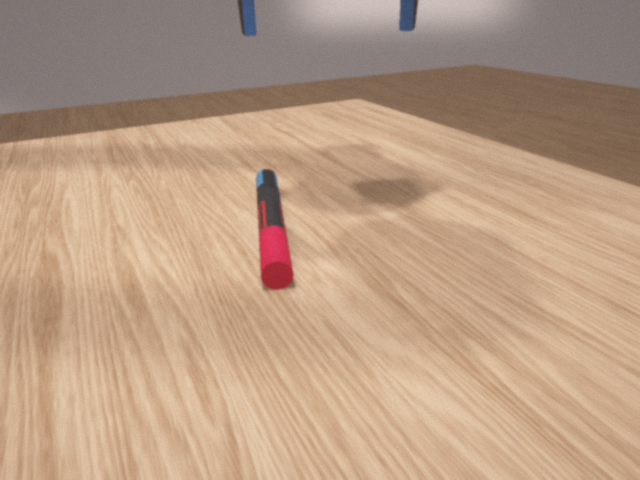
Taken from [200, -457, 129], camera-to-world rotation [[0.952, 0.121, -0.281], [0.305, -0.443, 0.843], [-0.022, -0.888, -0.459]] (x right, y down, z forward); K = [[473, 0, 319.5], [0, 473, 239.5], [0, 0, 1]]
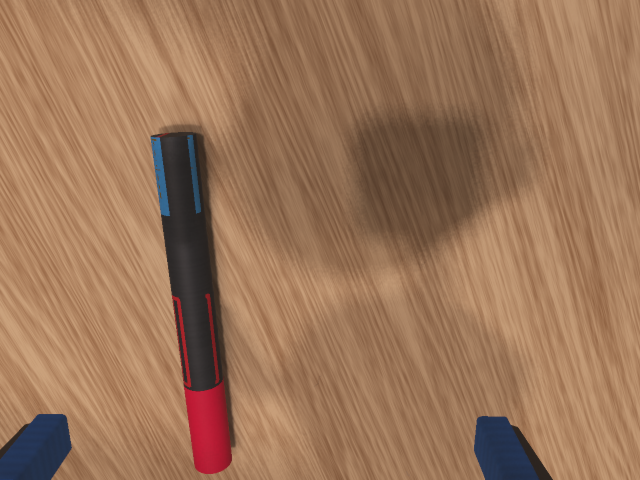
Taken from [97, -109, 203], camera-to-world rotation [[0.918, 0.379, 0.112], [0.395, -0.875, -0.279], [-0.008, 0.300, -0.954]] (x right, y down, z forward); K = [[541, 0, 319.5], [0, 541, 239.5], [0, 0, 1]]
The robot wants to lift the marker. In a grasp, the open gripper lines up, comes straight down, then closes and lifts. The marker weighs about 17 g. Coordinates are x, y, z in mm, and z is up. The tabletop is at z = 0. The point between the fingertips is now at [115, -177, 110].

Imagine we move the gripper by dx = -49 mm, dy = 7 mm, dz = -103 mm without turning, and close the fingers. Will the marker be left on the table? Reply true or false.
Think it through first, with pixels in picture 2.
Open fingertips: [72, 194] and [293, 194]
Their height above the table: 7 mm
Way in: clear.
The fingers overlap it by 9 mm from their tips.
Width at the pads: 15 mm
Once gripped, the pads press on it head-on.
Weight: about 17 g
Center of mass: [195, 314], 48 mm horizontally from the middle of where it's gripped
The pads can hold that.
Answer: false
